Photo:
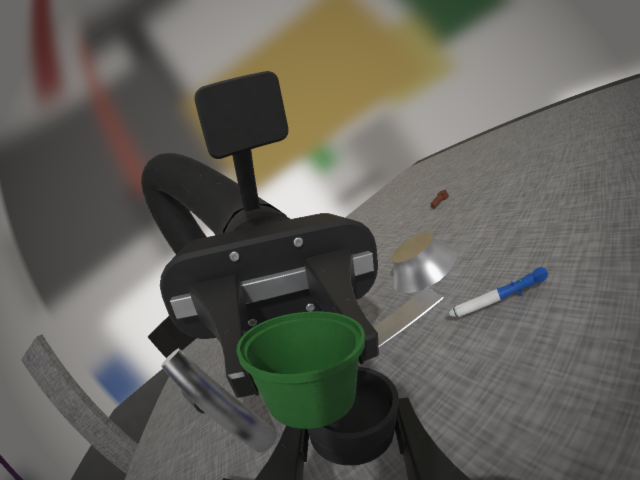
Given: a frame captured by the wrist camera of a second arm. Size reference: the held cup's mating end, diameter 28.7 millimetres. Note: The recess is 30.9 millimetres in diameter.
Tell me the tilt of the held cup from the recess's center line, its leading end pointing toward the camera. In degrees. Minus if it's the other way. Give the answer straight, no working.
7

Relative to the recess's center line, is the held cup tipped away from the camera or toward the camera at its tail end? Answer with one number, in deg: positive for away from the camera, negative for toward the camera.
7

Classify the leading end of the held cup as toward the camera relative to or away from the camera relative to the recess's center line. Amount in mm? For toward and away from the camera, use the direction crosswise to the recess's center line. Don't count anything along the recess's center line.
4.7 mm toward

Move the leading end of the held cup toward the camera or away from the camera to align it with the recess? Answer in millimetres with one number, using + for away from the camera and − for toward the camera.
4.7
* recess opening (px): [349, 398]
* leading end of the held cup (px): [310, 396]
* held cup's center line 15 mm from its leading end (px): [303, 360]
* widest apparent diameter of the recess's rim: 86 px
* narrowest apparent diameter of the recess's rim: 62 px
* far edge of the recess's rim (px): [343, 370]
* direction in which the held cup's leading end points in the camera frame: [0.11, 0.98, 0.15]
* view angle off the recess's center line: 39 deg
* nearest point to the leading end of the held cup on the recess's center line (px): [348, 381]
